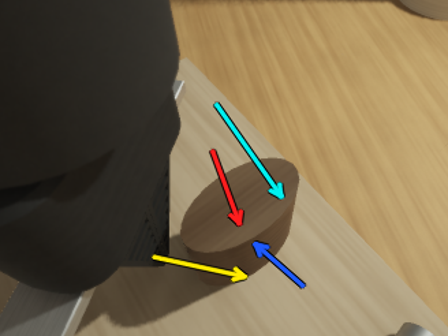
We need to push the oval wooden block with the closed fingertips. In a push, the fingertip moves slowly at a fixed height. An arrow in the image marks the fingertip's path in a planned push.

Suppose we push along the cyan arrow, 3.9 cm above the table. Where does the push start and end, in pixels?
From (216, 104) to (281, 196)

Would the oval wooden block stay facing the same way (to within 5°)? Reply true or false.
false
